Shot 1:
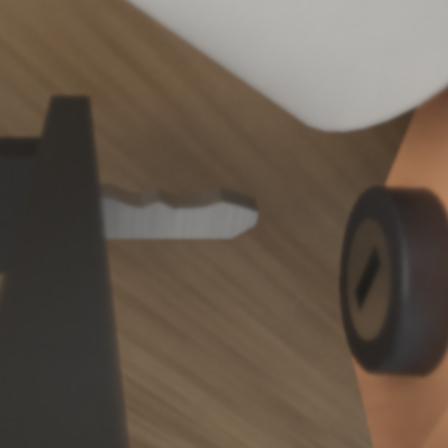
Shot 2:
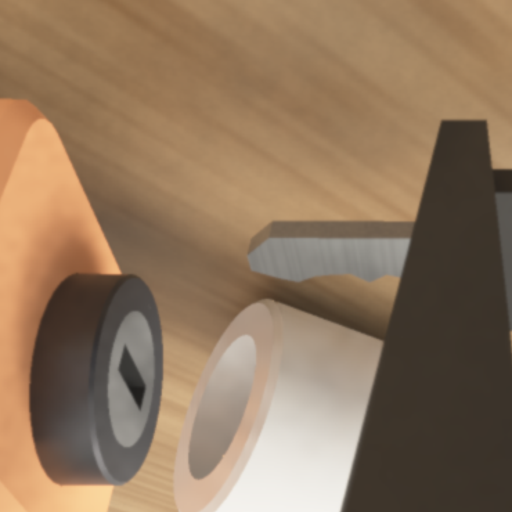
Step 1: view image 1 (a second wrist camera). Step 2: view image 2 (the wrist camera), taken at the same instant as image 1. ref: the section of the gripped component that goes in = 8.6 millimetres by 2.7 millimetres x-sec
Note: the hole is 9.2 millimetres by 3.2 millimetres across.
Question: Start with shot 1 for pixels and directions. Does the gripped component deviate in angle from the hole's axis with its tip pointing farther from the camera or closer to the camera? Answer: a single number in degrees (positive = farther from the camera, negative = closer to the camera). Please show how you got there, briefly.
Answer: If it were straight, the gripped component would be seen about 78° from end-on
It's seen about 79° from end-on
Its tail end leans 79 - 78 = 1° farther from the camera, so its tip points closer to the camera
=> -1

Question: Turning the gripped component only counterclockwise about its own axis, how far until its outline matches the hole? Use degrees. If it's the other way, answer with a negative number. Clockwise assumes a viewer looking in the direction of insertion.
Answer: 3

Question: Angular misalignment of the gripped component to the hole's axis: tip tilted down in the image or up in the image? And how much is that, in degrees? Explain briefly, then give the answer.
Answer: Tip at [255, 211]
30 mm back along its center line: [35, 210]
If it were straight, that would be at [35, 201]
The difference has a component of 8.2 px down in the image
At about 7.35 px/mm, that's 8.2 / 7.35 = 1.1 mm
Its tail end leans asin(1.1 / 30) = 2° that way, so its tip points up in the image
=> 2° up

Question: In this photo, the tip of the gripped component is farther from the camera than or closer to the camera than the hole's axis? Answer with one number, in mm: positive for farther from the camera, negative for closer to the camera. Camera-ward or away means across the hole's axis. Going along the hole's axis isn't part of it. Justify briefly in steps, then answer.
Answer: Shot 1: tip at [255, 211], hole at [367, 279]
Shot 2: tip at [251, 254], hole at [132, 378]
Let g be the gap along the axis, d the offset away from shot 1's camera, and s the offset downward in shot 1
s ≈ -8.0 mm
In shot 1 it looks 14.7 mm out along the axis: 0.94 g + 0.33 d + 0.01 s = 14.7
In shot 2 it looks -14.3 mm across the axis (down is positive): -0.95 d + 0.3 s = -14.3
Solving: g = 11.3 mm, d = 12.5 mm
=> 12.5
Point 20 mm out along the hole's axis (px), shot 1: [202, 272]
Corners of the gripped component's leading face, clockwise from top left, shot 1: [255, 197], [258, 212], [255, 224], [252, 210]
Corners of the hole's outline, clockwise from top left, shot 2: [124, 343], [146, 386], [139, 412], [117, 369]
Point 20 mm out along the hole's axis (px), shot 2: [317, 380]
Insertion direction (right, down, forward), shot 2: [-1.00, -0.02, -0.04]
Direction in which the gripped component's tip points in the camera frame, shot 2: [-1.00, -0.01, 0.00]
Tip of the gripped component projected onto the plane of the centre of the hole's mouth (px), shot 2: [151, 252]
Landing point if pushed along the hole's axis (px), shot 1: [338, 214]
